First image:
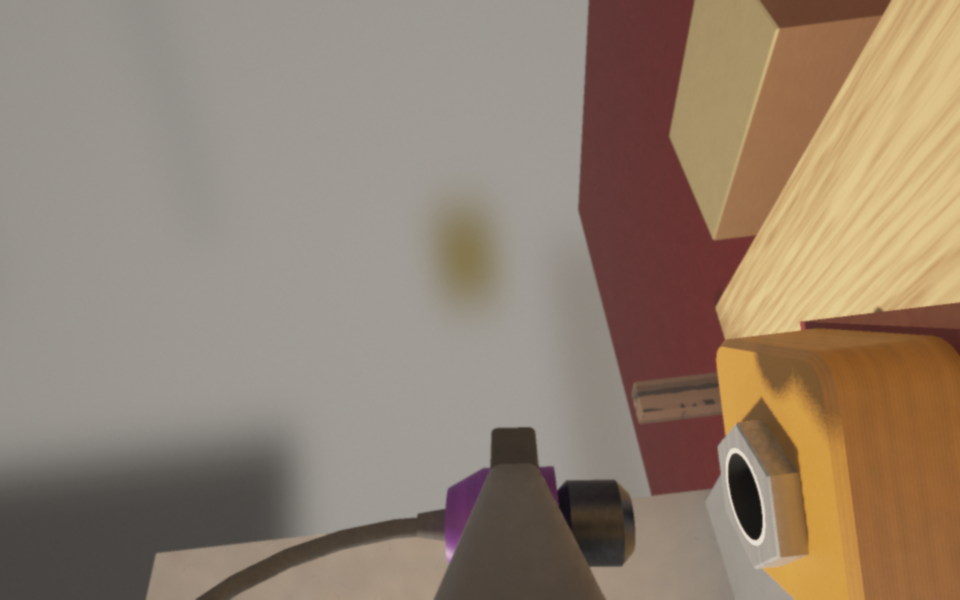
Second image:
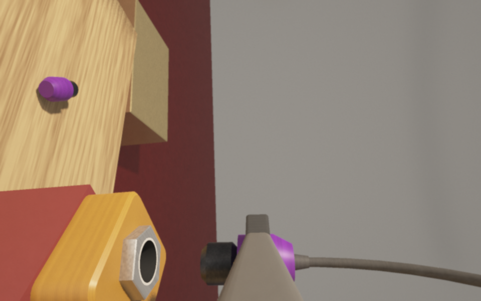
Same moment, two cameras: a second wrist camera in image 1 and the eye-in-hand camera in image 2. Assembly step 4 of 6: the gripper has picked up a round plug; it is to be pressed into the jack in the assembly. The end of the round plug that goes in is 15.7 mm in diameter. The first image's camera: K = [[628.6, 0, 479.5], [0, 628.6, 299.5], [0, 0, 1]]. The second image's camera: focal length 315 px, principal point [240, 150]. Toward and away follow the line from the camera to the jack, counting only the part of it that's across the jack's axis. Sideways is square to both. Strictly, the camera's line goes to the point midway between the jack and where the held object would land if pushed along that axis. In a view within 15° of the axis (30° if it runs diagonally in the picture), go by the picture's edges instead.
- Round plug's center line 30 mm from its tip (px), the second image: [280, 262]
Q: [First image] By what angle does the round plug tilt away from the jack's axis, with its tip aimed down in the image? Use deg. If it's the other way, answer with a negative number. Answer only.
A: +5
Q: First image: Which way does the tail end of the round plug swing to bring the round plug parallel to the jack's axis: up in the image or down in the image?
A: Down
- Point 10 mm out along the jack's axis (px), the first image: [693, 501]
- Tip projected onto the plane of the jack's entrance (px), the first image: [751, 507]
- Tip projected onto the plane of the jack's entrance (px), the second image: [145, 266]
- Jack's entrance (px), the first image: [744, 495]
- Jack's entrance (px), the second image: [148, 260]
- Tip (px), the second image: [202, 263]
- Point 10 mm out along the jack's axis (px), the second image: [172, 259]
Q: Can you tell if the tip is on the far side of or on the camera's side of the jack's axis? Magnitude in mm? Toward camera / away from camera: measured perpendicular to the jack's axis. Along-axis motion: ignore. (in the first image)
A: Camera's side, 2.5 mm
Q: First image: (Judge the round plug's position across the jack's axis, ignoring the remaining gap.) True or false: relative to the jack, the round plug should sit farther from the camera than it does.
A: True
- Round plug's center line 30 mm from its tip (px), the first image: [472, 524]
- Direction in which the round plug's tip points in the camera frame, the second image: [-1.00, 0.03, 0.05]
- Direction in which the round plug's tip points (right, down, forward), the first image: [1.00, -0.03, -0.05]
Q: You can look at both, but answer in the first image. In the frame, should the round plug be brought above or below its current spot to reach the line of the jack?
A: Above
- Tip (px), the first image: [629, 521]
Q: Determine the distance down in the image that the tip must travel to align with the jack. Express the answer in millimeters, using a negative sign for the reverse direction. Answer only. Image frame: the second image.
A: -1.9
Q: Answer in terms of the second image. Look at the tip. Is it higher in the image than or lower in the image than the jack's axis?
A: Lower
